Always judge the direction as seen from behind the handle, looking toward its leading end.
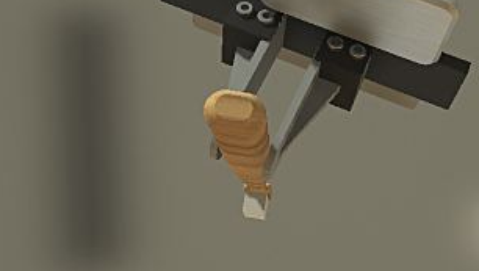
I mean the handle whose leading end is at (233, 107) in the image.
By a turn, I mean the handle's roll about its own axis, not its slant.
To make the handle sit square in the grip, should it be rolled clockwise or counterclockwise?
counterclockwise
